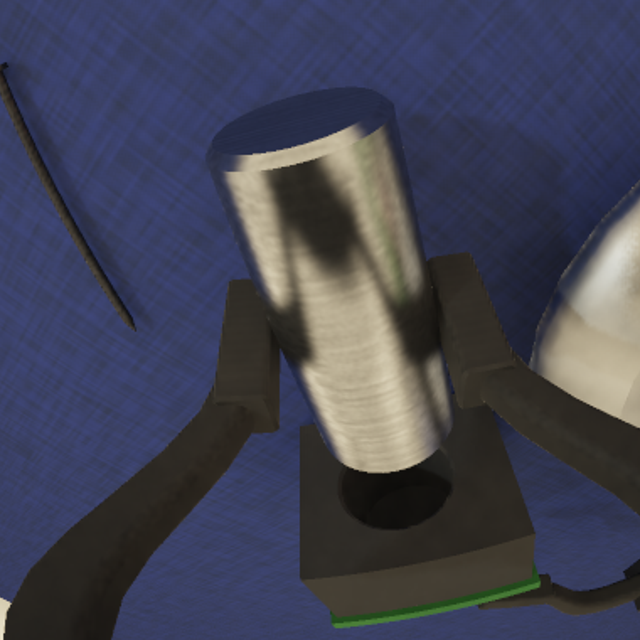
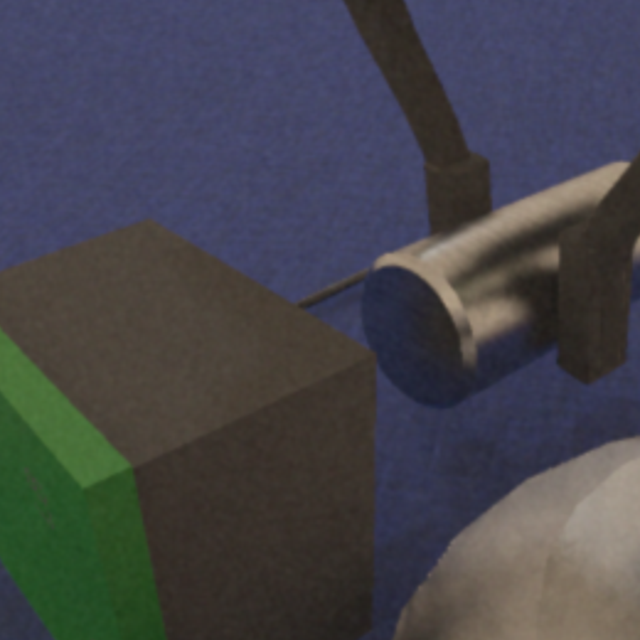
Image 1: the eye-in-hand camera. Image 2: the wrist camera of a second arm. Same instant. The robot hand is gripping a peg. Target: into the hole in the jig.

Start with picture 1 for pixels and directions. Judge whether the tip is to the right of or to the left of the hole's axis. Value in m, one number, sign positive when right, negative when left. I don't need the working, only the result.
0.0025
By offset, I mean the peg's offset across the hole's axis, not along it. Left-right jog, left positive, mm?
2.5 mm
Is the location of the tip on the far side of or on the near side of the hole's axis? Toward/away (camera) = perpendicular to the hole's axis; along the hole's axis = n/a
near side
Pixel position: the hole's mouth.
(395,479)
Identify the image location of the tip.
(388,421)
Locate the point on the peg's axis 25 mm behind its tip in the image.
(358,326)
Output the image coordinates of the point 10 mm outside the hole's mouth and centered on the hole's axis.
(387,456)
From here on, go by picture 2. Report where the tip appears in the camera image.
(409,335)
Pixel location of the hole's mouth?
(251,416)
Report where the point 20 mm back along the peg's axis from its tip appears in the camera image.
(499,291)
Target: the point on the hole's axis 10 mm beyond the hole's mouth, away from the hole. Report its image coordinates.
(309,388)
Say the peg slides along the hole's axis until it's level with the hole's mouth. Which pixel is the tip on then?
(262,405)
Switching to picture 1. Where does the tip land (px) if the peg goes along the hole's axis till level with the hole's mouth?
(411,488)
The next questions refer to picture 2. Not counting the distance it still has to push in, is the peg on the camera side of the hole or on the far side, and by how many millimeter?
On the camera side, 4.5 mm.
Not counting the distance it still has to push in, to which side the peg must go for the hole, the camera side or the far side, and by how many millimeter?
To the far side, 4.5 mm.
